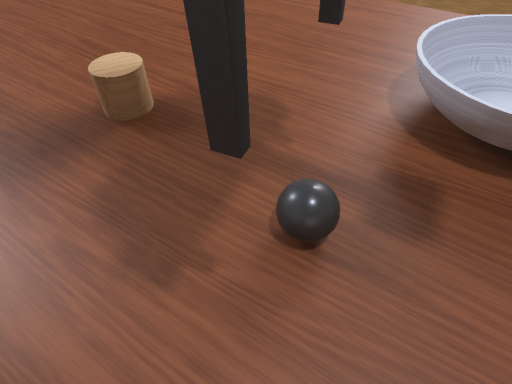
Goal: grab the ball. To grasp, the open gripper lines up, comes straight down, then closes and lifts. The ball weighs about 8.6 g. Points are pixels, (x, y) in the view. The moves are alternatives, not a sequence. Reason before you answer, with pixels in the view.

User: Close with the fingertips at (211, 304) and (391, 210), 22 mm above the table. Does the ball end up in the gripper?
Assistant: Way in: clear.
Between the pads: nothing. They close 6 mm to the side of it.
Answer: No

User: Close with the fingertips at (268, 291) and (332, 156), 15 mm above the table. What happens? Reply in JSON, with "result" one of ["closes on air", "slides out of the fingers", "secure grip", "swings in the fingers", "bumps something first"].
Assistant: Way in: clear.
The fingers overlap it by 15 mm from their tips.
Width at the pads: 29 mm
Once gripped, the pads press on it head-on.
Weight: about 8.6 g
Center of mass: (307, 210), 1 mm horizontally from the middle of where it's gripped
The pads can hold that.
Answer: {"result": "secure grip"}

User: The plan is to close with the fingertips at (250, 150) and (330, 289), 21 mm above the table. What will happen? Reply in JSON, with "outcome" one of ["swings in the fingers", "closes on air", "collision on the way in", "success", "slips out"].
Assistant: Way in: clear.
The fingers overlap it by 7 mm from their tips.
They meet a corner or a slope.
That's too steep for friction to hold.
Answer: {"outcome": "slips out"}

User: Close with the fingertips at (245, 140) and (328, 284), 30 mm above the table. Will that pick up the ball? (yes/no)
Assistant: Way in: clear.
Between the pads: nothing. They close 5 mm short of it.
Answer: no

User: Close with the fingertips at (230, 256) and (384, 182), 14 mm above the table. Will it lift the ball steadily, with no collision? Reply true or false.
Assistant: Way in: clear.
The fingers overlap it by 16 mm from their tips.
Width at the pads: 29 mm
Once gripped, the pads press on it head-on.
Weight: about 8.6 g
Center of mass: (307, 210), 4 mm horizontally from the middle of where it's gripped
The pads can hold that.
Answer: true

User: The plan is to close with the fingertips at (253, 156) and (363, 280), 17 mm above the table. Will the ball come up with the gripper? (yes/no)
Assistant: Way in: clear.
The fingers overlap it by 13 mm from their tips.
Width at the pads: 28 mm
Once gripped, the pads press on it about 10° from head-on.
Weight: about 8.6 g
Center of mass: (307, 210), 4 mm horizontally from the middle of where it's gripped
The pads can hold that.
Answer: yes
